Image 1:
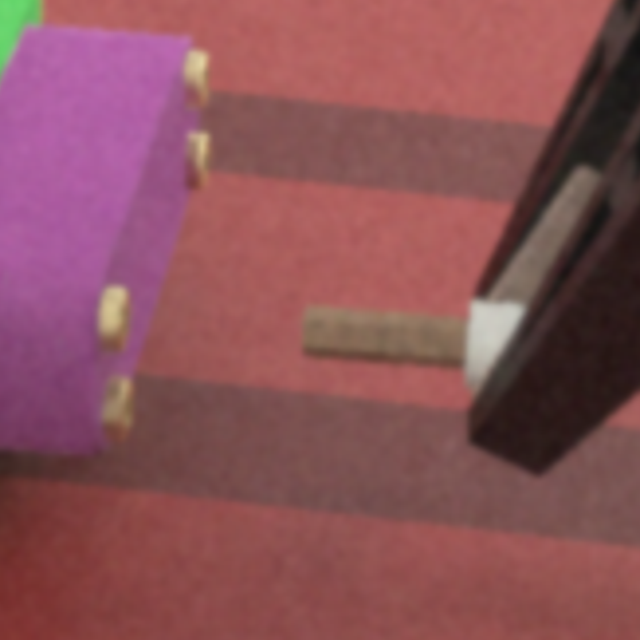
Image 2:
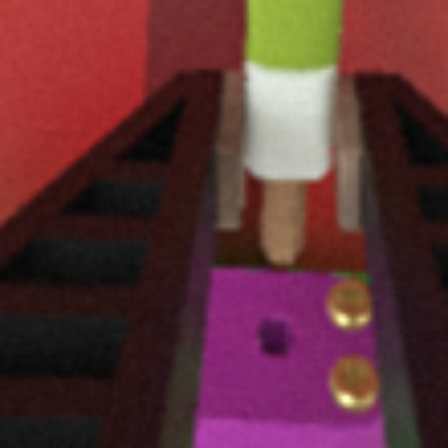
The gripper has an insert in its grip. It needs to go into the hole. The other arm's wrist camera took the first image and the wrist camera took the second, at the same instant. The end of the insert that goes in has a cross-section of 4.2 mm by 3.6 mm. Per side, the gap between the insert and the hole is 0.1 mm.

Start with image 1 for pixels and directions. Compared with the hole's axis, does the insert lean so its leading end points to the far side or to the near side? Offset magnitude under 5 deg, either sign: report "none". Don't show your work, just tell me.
none
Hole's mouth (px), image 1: [126, 317]
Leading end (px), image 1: [304, 331]
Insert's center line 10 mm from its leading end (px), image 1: [428, 341]
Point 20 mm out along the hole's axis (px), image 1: [374, 337]
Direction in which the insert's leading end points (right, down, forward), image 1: [-1.00, -0.08, 0.00]
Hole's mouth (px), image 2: [277, 335]
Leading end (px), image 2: [282, 246]
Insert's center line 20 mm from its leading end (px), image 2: [290, 106]
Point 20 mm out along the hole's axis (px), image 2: [285, 208]
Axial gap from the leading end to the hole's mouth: 14 mm
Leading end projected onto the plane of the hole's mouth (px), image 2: [276, 335]
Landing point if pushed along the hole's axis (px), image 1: [126, 316]
